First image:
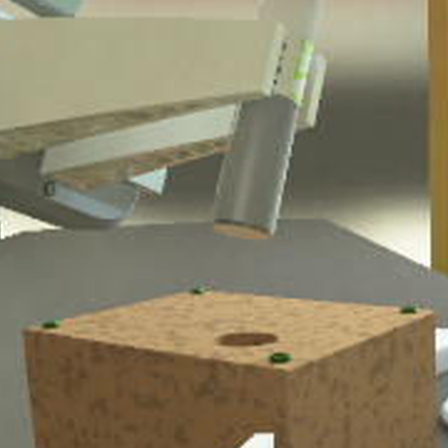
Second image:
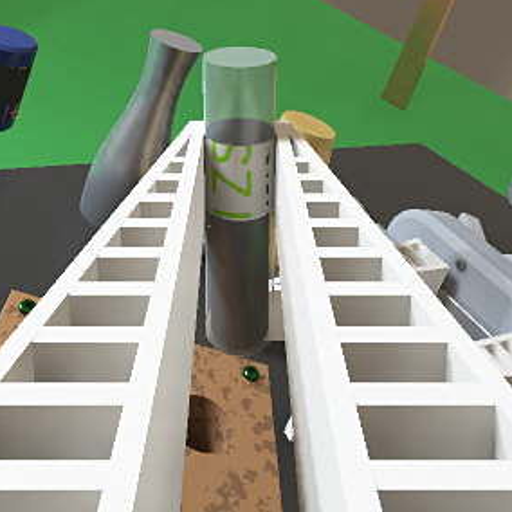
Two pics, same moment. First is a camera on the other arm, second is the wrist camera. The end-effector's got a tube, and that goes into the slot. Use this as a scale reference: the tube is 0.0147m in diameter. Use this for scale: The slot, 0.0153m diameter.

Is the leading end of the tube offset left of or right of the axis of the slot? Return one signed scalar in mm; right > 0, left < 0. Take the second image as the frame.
0
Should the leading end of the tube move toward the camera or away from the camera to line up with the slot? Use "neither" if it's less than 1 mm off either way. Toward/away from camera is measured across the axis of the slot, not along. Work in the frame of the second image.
neither
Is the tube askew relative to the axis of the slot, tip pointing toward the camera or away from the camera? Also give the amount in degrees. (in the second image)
Away, 6°
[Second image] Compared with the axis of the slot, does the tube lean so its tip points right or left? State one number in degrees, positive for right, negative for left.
20
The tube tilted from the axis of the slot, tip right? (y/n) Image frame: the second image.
Yes
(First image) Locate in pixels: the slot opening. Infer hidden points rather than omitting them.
(245, 339)
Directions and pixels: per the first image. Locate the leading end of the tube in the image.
(240, 232)
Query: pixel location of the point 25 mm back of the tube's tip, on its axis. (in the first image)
(262, 129)
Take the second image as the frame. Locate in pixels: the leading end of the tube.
(239, 334)
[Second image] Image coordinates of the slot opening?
(201, 422)
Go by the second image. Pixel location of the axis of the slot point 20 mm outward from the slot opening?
(231, 350)
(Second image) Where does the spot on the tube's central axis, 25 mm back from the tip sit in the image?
(239, 231)
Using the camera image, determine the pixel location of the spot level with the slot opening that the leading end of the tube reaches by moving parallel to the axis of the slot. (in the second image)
(201, 423)
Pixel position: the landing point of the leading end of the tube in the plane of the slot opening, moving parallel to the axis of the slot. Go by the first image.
(244, 339)
